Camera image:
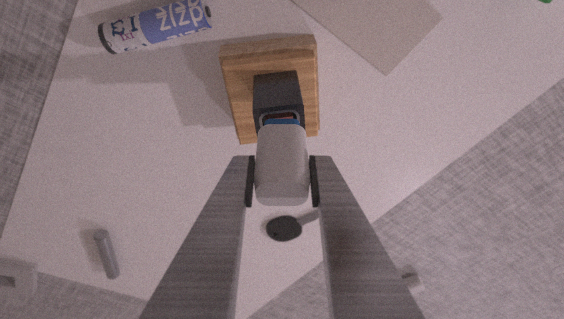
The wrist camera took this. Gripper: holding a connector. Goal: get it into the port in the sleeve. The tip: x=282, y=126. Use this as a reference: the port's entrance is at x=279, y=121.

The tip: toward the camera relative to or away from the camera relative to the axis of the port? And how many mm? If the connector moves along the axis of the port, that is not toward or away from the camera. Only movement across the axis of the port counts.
toward, 0.4 mm
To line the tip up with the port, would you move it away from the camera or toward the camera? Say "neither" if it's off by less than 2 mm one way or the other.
neither
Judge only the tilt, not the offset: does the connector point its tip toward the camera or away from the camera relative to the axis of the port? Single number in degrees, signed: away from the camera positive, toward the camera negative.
0
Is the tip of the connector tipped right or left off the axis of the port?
right
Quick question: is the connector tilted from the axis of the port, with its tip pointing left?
no
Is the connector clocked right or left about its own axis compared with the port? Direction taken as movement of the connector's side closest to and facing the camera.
right
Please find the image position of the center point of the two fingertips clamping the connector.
x=282, y=160
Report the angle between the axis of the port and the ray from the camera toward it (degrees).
33 deg
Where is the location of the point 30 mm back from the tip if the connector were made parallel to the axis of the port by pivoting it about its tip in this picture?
x=286, y=176
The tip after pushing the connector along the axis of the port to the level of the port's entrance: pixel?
x=281, y=120
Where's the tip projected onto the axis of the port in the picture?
x=280, y=127
